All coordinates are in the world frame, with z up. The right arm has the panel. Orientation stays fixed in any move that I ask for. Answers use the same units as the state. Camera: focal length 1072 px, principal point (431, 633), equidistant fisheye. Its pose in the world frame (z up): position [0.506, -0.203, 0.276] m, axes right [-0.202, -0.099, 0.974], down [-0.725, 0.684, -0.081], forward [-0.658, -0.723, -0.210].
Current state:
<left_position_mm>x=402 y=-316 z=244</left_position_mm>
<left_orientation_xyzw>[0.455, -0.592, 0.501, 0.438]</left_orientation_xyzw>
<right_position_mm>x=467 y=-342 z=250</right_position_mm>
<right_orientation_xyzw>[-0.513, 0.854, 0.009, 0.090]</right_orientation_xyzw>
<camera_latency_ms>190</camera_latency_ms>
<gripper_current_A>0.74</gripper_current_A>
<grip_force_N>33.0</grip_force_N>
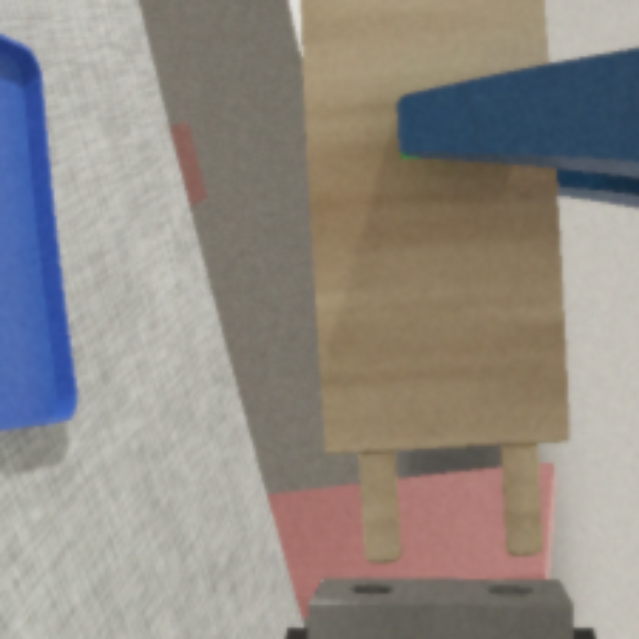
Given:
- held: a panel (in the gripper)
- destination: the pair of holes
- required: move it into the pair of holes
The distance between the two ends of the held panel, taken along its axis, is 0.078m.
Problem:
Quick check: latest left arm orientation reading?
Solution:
[0.455, -0.592, 0.501, 0.438]
